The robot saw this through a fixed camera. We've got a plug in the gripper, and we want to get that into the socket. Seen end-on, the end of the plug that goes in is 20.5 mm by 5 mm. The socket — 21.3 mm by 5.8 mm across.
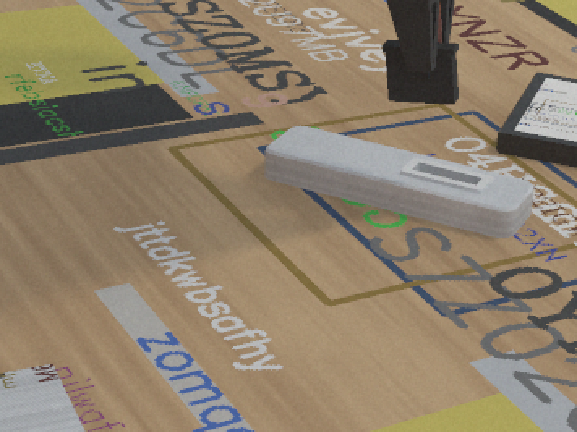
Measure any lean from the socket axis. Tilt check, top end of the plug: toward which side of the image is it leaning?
Left
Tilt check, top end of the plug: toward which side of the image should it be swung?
Right
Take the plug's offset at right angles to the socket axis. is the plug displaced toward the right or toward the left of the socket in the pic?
toward the left
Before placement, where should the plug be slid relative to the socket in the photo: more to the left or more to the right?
It should be slid more to the right.
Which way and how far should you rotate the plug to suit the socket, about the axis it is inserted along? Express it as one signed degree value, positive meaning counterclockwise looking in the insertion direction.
-6°
